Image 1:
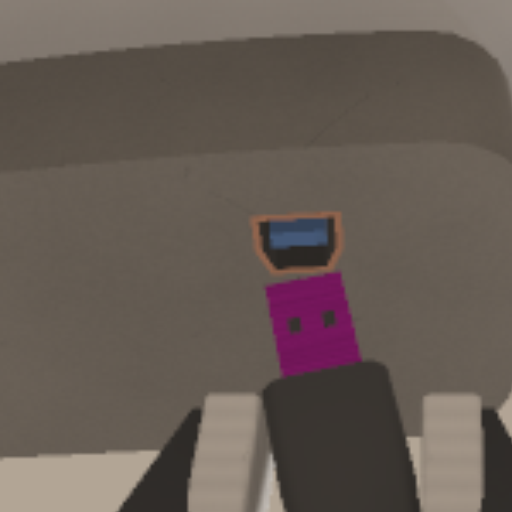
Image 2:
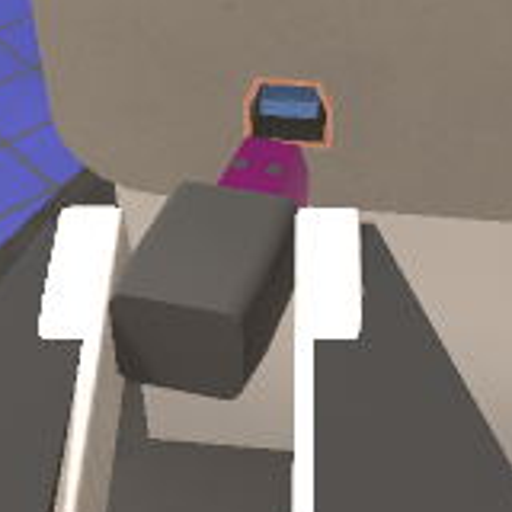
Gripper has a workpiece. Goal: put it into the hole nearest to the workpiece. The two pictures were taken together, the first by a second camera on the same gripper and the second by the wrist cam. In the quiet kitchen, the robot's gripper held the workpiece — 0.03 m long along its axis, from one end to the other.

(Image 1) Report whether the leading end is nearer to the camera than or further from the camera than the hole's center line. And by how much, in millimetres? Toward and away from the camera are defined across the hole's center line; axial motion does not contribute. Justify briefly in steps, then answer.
Image 1: leading end at (304, 296), hole at (298, 243)
Image 2: leading end at (272, 169), hole at (288, 113)
Let g be the gap along the axis, d the offset away from image 1's camera, and s the offset to the right in image 1
s ≈ 0.7 mm
In image 1 it looks 5.6 mm out along the axis: 0.7 g + 0.72 d = 5.6
In image 2 it looks 6.0 mm out along the axis: 0.62 g - 0.78 d + 0.04 s = 6.0
Solving: g = 8.7 mm, d = -0.7 mm
So: 0.7 mm nearer
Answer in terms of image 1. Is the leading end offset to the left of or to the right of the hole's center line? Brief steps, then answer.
Leading end at (304, 296), hole at (298, 243)
Gap along the axis ≈ 8.8 mm
Pushed straight in, it lands at (304, 239)
Its miss has a component of 6.0 px to the right
Scale that way ≈ 8.86 px/mm
Offset = 6.0 / 8.86 = 0.7 mm
So: right
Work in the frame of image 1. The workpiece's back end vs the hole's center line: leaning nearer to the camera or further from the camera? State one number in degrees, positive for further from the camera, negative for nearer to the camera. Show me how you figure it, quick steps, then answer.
If it were straight, the workpiece would be seen about 47° from end-on
It's seen about 56° from end-on
Its back end leans 56 - 47 = 9° further from the camera, so its leading end points nearer to the camera
So: 9
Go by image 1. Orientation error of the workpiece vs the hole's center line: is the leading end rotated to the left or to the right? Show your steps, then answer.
Leading end at (304, 296)
20 mm back along its center line: (341, 463)
If it were straight, that would be at (306, 451)
The difference has a component of 36.1 px to the right
At about 10.41 px/mm, that's 36.1 / 10.41 = 3.5 mm
Its back end leans asin(3.5 / 20) = 10° that way, so its leading end points to the left
So: left
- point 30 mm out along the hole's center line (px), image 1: (299, 467)
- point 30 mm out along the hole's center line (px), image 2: (254, 316)
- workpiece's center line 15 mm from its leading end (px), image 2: (229, 249)
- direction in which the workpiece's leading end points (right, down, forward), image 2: [0.24, -0.54, 0.81]
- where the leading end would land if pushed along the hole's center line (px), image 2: (281, 117)
